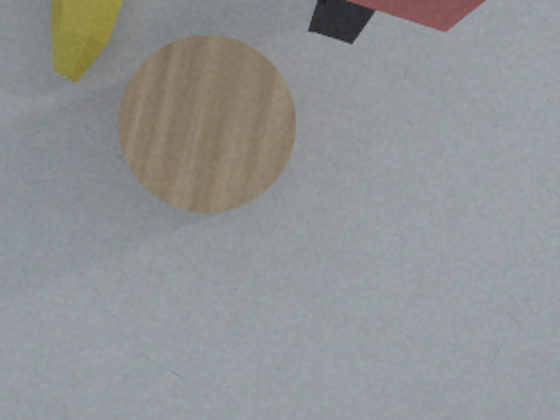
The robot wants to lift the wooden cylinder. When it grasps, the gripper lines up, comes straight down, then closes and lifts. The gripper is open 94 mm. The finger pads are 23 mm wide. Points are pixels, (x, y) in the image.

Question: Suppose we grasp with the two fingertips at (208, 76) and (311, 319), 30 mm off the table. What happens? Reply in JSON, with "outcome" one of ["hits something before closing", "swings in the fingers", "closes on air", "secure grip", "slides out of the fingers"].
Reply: {"outcome": "hits something before closing"}
